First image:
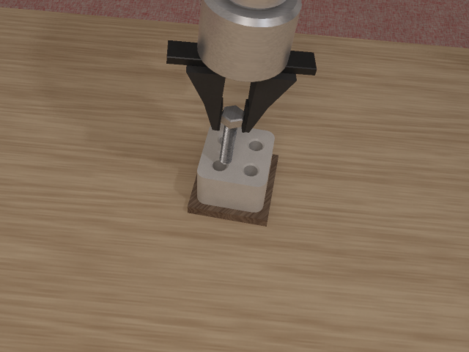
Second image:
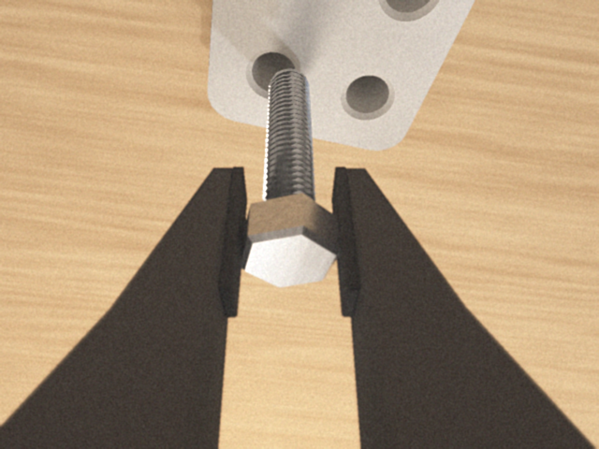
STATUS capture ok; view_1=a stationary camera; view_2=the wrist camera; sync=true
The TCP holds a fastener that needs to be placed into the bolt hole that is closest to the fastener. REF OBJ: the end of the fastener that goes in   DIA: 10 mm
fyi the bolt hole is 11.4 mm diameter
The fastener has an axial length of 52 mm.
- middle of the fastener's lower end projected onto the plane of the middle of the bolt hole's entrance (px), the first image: (225, 164)
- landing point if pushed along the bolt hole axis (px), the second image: (290, 75)
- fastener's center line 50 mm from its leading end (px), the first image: (232, 114)
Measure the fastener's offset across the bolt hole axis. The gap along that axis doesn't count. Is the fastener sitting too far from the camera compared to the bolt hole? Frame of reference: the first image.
Yes
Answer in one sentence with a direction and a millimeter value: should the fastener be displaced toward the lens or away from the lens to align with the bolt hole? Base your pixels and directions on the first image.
It should be displaced 0.6 mm toward the lens.
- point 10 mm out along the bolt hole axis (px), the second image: (269, 98)
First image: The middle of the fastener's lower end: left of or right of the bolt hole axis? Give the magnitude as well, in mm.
right, 4.4 mm
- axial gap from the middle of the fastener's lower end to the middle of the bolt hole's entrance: 5.0 mm
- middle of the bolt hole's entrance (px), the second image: (273, 76)
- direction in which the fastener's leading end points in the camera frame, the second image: [-0.02, -0.77, 0.64]
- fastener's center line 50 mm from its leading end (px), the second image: (289, 251)
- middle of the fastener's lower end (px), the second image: (289, 86)
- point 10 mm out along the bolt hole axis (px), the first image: (220, 156)
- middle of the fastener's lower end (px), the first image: (225, 159)
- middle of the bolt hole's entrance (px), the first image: (219, 164)
